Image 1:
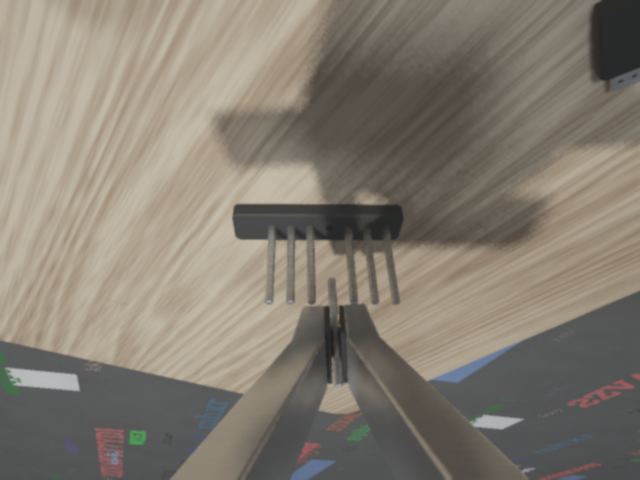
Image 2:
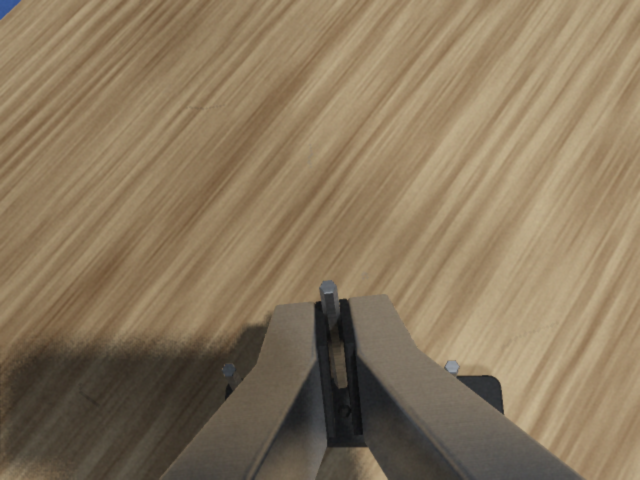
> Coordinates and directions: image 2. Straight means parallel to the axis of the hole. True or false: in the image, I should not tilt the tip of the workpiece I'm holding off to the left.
False
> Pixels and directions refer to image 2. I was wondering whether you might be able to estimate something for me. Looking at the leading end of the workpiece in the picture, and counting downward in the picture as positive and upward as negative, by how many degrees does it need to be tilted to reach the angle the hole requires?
-9°
